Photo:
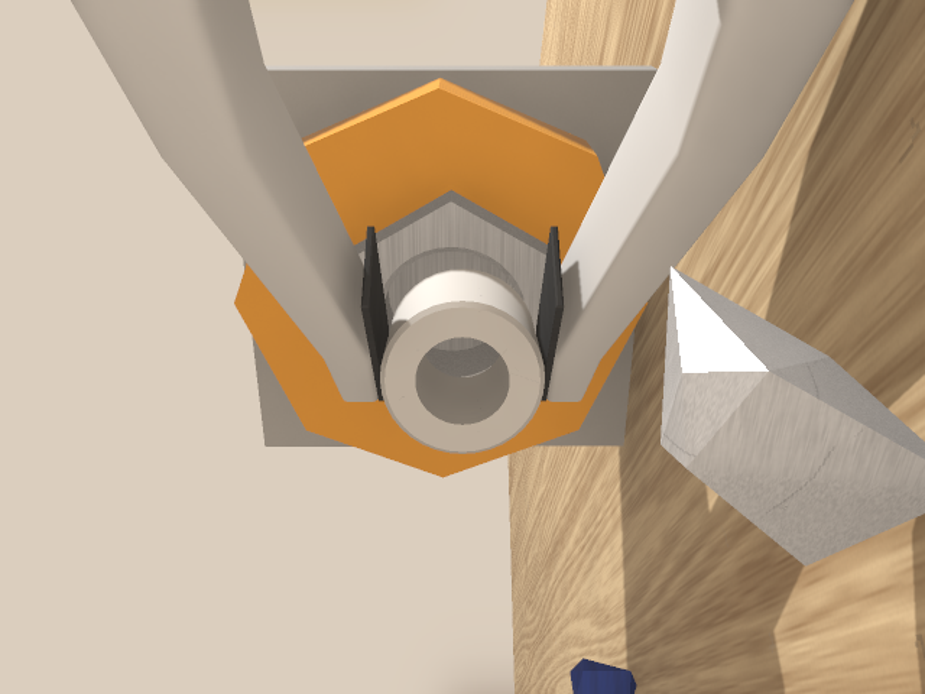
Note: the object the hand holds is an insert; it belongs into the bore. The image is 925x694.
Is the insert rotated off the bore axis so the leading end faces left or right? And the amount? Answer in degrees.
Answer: 0 deg

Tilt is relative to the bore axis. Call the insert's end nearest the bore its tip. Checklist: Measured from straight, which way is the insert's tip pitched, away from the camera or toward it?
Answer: The tip is pitched 5° away from the camera.
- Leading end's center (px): x=462, y=339
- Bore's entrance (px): x=451, y=319
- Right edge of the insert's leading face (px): x=534, y=340
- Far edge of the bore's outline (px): x=451, y=380
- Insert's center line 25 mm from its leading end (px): x=462, y=374
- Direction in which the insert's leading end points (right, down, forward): [0.00, -0.34, 0.94]
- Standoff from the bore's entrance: 16.1 mm
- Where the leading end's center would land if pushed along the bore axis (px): x=462, y=316
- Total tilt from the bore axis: 5 deg
